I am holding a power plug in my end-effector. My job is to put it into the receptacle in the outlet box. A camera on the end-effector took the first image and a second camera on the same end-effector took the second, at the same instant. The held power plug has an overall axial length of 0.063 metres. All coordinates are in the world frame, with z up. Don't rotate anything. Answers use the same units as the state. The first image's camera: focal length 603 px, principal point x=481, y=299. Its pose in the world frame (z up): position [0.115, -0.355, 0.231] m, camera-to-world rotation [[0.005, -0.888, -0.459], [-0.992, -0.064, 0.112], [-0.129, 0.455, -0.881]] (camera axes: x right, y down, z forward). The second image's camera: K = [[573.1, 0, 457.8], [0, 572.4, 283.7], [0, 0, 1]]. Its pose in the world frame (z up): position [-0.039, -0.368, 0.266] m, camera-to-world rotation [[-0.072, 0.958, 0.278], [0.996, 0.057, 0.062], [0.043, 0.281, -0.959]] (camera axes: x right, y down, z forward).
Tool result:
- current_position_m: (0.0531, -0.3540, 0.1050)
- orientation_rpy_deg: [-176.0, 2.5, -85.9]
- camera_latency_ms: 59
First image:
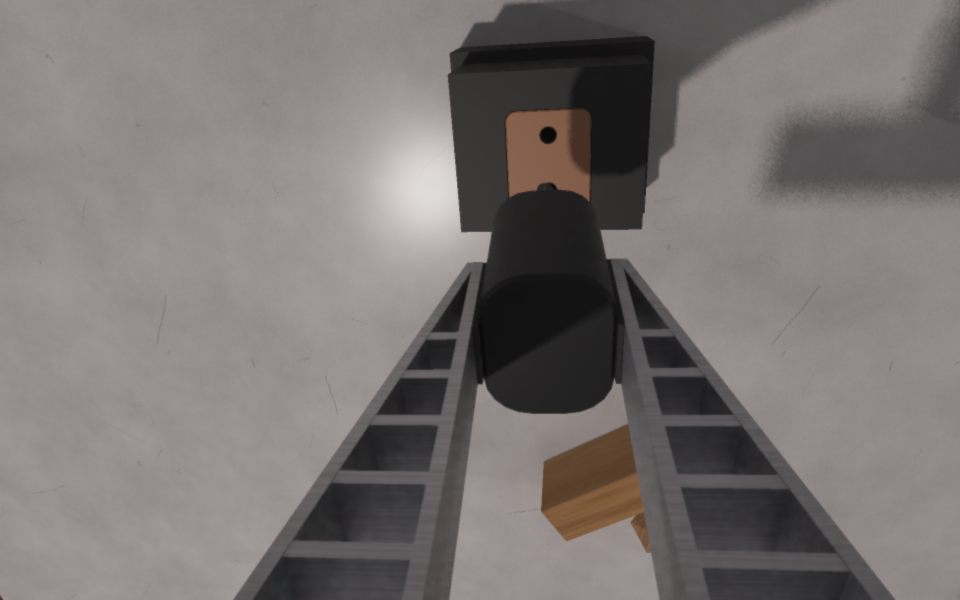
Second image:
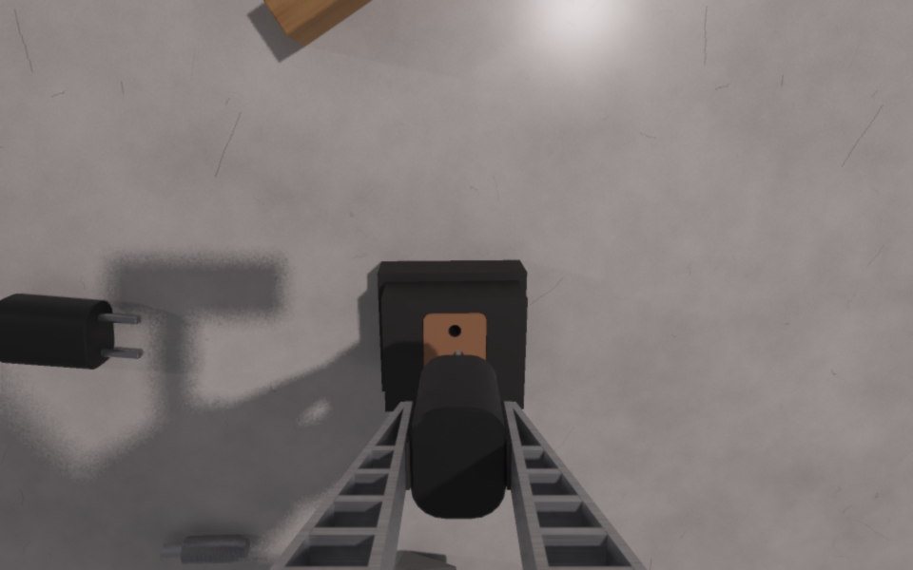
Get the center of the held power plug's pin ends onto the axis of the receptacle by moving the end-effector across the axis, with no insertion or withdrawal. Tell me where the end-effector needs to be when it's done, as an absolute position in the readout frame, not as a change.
(0.0589, -0.3533, 0.1050)
